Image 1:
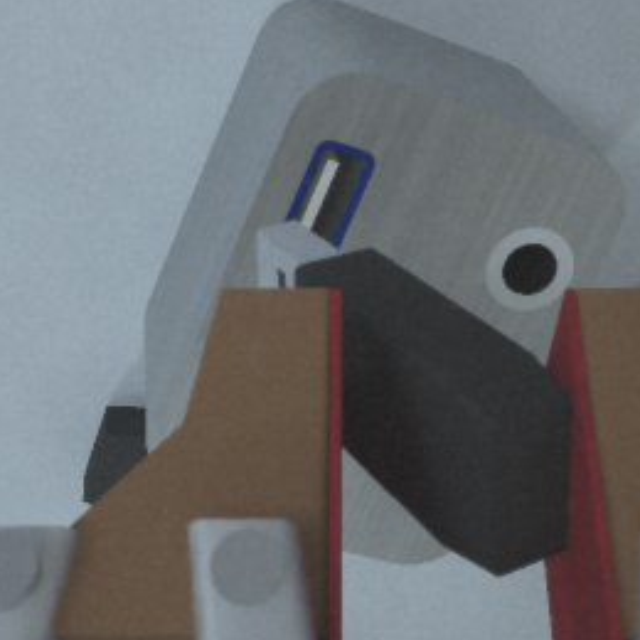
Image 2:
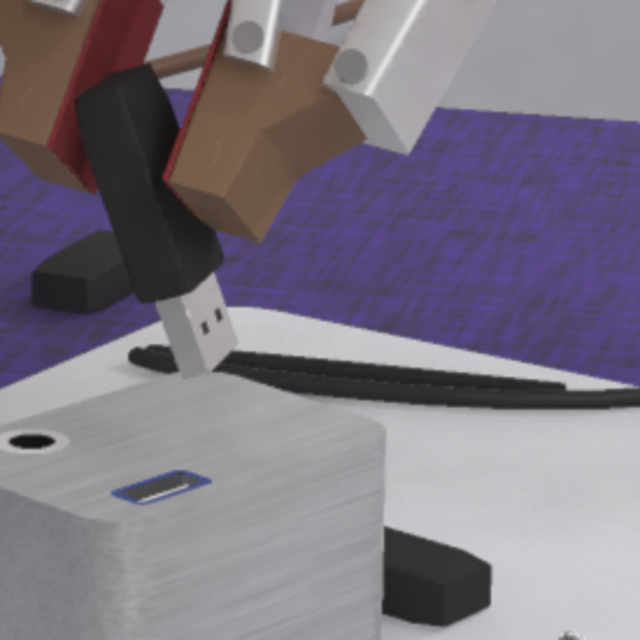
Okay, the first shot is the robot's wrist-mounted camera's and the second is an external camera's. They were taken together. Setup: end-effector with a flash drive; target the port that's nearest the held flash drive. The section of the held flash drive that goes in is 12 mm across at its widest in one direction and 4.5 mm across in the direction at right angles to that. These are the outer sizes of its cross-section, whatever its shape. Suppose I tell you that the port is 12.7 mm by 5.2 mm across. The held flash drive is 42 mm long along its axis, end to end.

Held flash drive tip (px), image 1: (278, 279)
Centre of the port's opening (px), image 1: (325, 202)
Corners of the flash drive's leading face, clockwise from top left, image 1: (255, 227), (296, 218), (300, 329), (260, 340)
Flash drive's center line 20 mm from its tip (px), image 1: (378, 361)
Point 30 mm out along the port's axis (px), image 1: (373, 331)
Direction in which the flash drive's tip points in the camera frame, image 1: [-0.48, -0.20, 0.86]
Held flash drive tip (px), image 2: (210, 361)
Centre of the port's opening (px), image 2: (161, 487)
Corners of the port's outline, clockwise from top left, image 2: (116, 493), (180, 472), (205, 481), (142, 502)
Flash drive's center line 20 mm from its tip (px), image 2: (164, 230)
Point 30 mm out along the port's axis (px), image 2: (162, 286)
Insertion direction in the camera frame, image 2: [-0.01, 0.95, 0.30]
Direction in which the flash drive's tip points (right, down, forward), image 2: [0.32, 0.92, 0.23]
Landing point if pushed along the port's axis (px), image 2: (209, 497)
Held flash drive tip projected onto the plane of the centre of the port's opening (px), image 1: (258, 198)

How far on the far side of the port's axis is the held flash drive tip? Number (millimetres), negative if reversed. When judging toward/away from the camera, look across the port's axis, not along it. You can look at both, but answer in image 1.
-3.1

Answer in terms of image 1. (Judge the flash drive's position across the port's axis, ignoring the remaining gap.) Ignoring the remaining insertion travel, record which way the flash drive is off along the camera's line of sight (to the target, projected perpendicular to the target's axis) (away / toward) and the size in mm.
Toward, 3.1 mm

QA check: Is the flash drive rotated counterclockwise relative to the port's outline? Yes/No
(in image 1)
Yes

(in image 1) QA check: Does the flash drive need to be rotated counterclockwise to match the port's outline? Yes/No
No

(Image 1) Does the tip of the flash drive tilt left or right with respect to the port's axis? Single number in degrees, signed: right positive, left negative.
-20

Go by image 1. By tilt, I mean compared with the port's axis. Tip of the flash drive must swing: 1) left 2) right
2

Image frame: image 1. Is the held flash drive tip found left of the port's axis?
Yes

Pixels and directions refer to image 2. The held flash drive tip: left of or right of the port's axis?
Right

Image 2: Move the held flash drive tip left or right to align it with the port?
Left

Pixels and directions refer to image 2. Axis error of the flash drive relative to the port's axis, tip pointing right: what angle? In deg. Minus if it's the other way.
19

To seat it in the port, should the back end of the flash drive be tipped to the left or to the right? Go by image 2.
right

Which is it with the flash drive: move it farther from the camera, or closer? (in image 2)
Move it farther from the camera, 4.0 mm.

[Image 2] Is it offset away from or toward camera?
Toward
